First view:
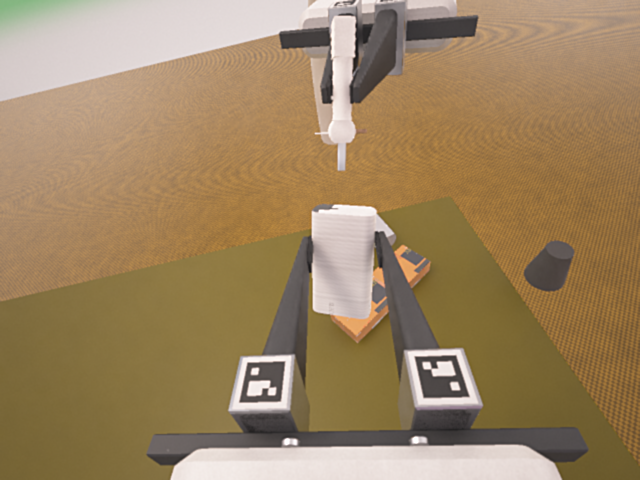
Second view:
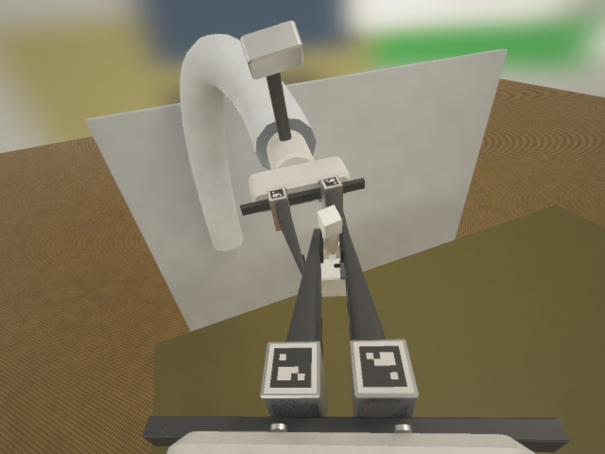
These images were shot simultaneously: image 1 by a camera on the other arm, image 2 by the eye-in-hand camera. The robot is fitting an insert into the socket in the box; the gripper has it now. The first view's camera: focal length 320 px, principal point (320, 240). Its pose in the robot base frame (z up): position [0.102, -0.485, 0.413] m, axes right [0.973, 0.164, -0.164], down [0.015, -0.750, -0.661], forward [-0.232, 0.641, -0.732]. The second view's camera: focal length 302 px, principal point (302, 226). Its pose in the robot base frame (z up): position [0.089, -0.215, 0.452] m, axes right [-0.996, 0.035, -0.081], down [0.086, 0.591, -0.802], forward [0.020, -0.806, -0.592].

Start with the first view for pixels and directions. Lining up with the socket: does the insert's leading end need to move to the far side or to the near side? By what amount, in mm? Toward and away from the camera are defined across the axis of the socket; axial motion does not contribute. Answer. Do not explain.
near side, 0.2 mm

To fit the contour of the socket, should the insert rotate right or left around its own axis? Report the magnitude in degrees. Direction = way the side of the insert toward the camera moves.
Hard to tell from this view: probably between 49 degrees left and 7 degrees left. A closer look or another angle would help.

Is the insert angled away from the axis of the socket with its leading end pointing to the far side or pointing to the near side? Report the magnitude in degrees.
0 degrees

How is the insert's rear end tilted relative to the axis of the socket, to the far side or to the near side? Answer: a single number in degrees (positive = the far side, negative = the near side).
0

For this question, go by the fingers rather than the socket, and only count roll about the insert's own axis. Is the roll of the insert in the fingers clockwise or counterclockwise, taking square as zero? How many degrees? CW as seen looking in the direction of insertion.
Unclear from this view: somewhere between 10 degrees counterclockwise and 51 degrees counterclockwise. A closer look or another angle would help.

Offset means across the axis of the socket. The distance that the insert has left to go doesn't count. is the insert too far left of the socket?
no

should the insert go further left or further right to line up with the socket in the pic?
further left

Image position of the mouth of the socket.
(334, 208)

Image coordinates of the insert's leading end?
(341, 170)

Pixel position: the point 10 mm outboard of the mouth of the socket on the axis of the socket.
(334, 189)

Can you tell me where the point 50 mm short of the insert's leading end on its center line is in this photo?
(342, 52)

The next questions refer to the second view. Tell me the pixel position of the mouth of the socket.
(337, 265)

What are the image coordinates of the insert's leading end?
(332, 258)

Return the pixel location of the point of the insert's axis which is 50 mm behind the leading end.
(330, 226)

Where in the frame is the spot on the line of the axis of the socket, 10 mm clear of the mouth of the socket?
(337, 261)

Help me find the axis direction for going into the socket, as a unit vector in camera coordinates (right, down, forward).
[0.11, 0.41, 0.91]

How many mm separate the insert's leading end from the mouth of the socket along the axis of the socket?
19.2 mm

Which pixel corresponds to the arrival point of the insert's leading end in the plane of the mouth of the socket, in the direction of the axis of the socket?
(332, 267)

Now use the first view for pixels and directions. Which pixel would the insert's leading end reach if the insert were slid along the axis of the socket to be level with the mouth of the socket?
(340, 208)
